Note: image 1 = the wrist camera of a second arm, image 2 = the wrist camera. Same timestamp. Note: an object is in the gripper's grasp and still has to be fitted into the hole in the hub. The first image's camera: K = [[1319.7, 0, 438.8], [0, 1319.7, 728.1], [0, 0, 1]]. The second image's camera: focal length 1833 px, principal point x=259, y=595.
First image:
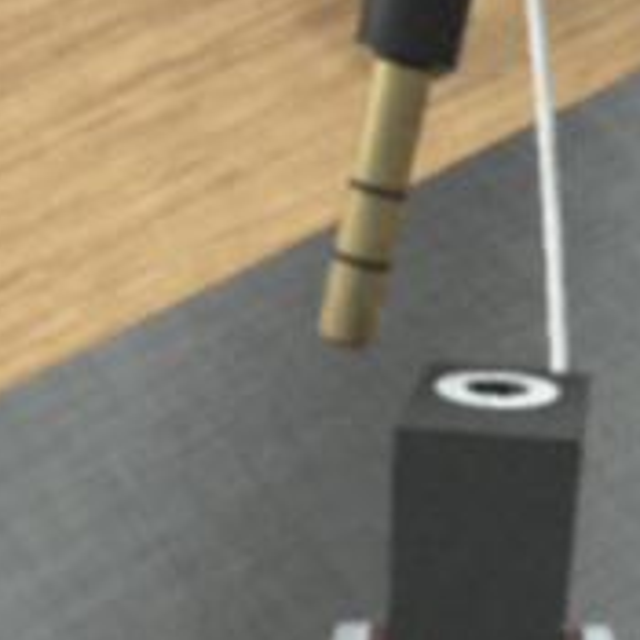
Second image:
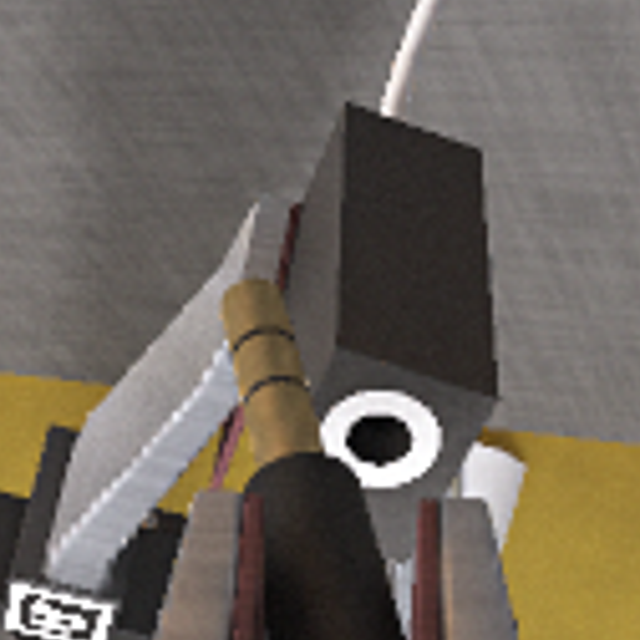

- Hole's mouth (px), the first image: x=497, y=388
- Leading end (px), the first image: x=344, y=343
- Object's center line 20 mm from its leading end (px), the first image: x=384, y=158
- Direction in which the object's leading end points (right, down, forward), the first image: [-0.24, 0.85, 0.47]
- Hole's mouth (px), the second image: x=379, y=439
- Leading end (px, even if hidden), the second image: x=250, y=299
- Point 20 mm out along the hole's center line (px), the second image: x=378, y=566
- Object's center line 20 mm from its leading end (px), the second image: x=282, y=426
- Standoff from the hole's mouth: 1 mm
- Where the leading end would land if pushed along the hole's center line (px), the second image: x=250, y=295
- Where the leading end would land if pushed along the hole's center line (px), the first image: x=344, y=349
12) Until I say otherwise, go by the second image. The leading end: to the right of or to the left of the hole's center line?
Left
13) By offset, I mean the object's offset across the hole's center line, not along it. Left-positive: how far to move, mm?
-14 mm
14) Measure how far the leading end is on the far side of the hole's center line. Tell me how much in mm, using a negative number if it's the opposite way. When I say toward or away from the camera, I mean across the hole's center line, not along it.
-17
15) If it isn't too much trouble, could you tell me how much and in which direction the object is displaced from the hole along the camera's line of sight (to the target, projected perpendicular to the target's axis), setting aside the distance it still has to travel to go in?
17 mm toward the camera
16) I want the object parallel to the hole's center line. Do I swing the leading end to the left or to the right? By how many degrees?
Right, 12°
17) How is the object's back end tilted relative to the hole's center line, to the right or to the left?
Right
